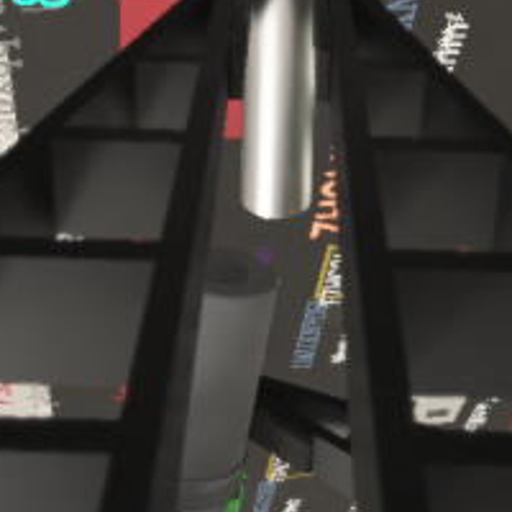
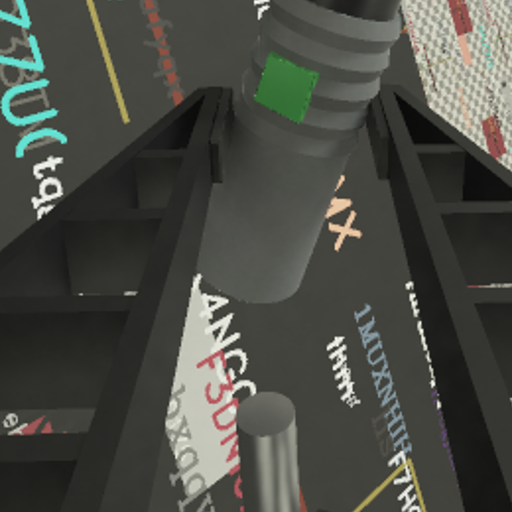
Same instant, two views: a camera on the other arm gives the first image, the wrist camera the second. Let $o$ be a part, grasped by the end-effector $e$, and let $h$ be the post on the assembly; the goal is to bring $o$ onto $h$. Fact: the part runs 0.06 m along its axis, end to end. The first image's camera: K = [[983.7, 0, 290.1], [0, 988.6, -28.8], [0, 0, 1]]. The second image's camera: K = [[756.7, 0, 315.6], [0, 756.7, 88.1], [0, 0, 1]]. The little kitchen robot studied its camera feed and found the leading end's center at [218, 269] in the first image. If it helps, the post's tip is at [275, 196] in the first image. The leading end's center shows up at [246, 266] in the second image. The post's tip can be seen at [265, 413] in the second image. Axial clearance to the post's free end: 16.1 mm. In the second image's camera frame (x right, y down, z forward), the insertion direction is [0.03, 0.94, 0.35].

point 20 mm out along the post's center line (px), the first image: [271, 338]
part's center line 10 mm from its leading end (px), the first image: [203, 345]
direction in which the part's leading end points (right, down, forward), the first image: [0.20, -0.98, -0.09]
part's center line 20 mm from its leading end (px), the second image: [290, 140]
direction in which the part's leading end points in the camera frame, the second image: [-0.31, 0.88, 0.36]
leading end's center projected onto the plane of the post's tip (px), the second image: [253, 362]
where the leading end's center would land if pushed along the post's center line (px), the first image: [219, 157]
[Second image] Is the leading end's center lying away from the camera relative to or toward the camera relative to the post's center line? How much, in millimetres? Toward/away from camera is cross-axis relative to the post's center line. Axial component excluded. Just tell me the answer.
9.9 mm away
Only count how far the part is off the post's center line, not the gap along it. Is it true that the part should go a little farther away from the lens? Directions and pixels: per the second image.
No
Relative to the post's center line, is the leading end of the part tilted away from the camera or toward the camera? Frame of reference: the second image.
away
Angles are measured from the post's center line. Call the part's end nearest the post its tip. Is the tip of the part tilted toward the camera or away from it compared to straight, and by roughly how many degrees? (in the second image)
Away from the camera, 4°
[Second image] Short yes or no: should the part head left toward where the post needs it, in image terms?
No
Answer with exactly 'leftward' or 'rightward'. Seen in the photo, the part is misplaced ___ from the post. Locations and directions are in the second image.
leftward
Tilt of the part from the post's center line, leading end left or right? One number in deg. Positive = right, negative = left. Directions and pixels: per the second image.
-19
